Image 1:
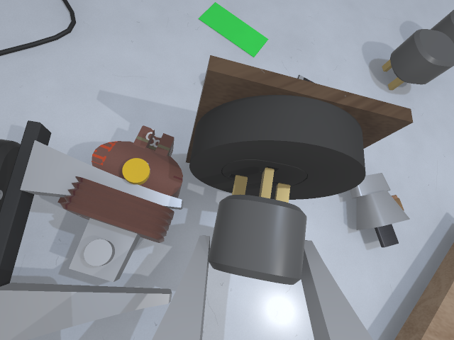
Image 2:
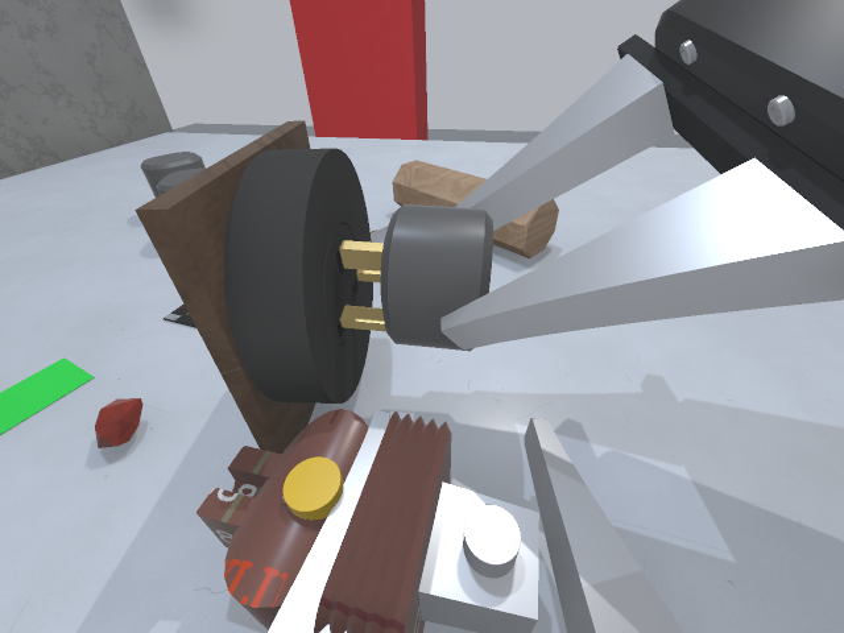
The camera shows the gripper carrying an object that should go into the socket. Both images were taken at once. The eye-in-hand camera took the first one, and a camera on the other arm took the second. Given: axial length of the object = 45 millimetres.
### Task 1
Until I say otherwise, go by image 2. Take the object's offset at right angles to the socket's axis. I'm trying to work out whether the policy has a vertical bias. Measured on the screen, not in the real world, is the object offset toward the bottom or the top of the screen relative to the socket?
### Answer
Top
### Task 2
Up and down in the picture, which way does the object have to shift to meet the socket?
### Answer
Down
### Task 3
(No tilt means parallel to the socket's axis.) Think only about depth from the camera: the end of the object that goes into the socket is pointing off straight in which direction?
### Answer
Away from the camera
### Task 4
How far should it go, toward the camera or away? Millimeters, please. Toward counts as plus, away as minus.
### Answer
-3.1 mm
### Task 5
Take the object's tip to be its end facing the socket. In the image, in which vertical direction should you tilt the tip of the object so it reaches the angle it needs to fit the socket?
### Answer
Down
